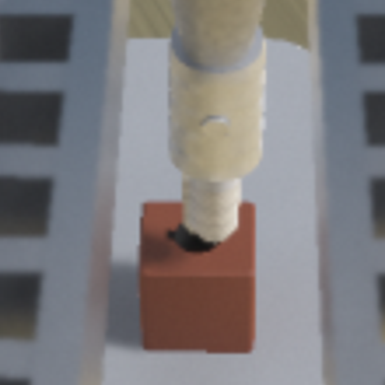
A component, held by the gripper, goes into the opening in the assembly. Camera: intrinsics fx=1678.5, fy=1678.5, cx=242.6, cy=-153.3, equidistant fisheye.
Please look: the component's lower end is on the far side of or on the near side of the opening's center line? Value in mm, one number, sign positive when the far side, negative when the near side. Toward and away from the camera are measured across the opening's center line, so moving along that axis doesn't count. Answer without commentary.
-3.4
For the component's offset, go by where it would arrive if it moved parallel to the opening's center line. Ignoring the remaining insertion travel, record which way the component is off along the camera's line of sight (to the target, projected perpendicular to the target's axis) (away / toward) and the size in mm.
Toward, 3.4 mm
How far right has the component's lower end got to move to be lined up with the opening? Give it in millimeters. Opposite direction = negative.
-1.8
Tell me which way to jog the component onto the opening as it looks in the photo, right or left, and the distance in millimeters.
Left, 1.8 millimeters
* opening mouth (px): (197, 235)
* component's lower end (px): (214, 230)
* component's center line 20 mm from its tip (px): (216, 87)
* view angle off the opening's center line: 42 degrees
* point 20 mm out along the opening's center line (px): (196, 100)
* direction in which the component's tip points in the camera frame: [-0.02, 0.83, 0.56]
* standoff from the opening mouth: 4.6 mm
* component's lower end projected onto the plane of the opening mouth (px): (214, 259)
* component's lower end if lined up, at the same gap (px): (197, 206)
